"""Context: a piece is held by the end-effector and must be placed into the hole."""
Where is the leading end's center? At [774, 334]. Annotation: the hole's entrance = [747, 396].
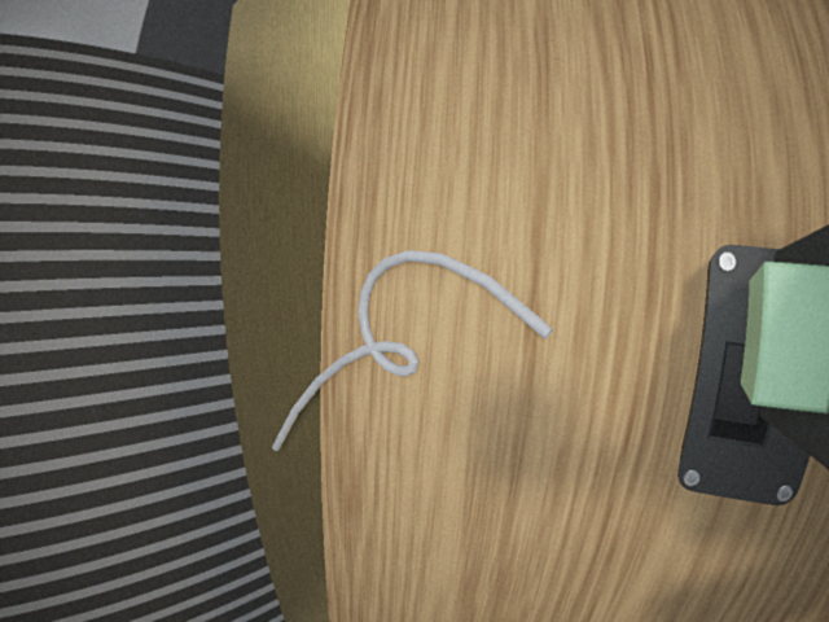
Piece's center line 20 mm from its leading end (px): [786, 335]
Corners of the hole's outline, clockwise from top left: [728, 345], [783, 352], [763, 445], [710, 437]
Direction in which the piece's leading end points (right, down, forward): [0.65, 0.04, 0.76]
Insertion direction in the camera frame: [0.62, -0.05, 0.79]
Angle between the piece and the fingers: 43.6°
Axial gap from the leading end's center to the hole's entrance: 9.4 mm
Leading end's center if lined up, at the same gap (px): [751, 404]
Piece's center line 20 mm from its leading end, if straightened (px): [789, 343]
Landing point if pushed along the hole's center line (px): [769, 331]
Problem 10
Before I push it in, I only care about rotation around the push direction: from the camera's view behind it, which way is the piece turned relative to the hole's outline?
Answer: Counterclockwise
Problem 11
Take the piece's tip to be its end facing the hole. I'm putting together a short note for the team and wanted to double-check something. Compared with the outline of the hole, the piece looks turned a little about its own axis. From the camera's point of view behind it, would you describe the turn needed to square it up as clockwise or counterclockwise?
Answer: Clockwise
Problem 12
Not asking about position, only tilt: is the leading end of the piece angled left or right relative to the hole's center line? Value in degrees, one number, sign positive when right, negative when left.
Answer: 2.6
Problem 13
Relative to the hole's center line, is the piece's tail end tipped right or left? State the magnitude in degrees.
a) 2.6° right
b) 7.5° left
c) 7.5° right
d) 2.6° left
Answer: d
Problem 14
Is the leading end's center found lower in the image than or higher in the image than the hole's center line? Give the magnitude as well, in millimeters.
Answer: Higher, 20.5 mm
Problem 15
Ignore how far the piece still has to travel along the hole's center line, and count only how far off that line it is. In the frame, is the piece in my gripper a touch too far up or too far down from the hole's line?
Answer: up
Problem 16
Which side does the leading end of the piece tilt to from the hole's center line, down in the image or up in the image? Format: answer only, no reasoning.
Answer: Down
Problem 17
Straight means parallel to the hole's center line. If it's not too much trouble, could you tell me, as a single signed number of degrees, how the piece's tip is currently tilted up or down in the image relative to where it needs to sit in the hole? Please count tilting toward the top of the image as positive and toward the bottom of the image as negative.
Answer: -5.1°
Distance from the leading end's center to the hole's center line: 21.2 mm
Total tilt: 5.8°
